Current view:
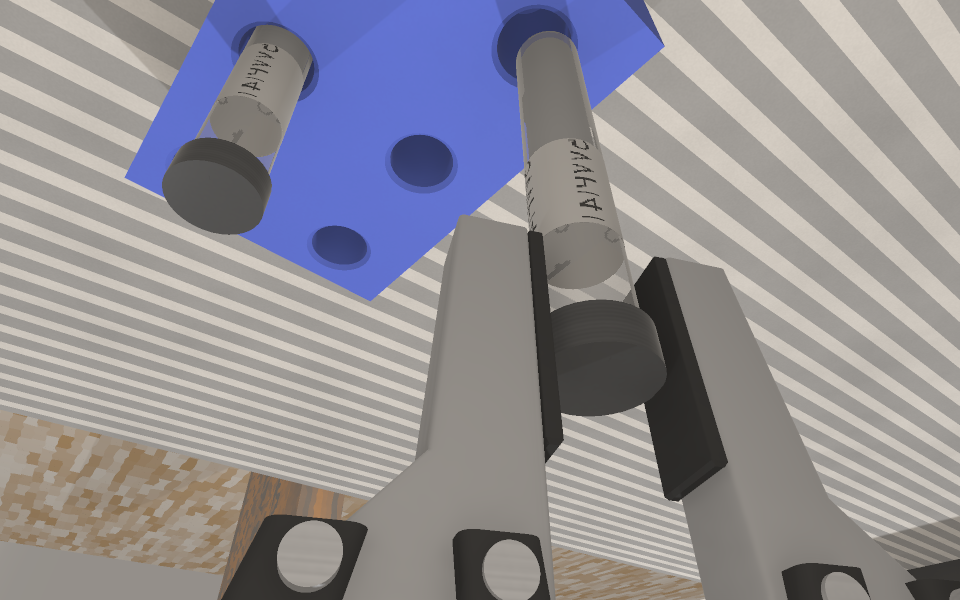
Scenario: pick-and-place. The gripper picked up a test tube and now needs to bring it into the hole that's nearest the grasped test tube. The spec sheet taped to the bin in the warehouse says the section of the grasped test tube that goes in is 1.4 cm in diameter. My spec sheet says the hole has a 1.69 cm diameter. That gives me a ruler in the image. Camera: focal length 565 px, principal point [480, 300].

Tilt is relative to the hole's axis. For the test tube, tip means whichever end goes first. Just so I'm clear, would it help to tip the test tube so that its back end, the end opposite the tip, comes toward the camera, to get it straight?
No
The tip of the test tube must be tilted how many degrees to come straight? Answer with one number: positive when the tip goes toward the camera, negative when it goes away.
+1.6°
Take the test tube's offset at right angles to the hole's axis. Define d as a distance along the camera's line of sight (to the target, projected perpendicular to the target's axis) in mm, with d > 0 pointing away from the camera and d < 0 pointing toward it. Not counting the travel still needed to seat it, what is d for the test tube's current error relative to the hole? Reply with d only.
2
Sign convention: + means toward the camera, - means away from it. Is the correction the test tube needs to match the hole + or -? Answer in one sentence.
The correction is +.
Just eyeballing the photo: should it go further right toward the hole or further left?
It should go further left.
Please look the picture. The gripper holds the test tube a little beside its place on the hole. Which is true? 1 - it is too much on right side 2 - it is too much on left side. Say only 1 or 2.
1
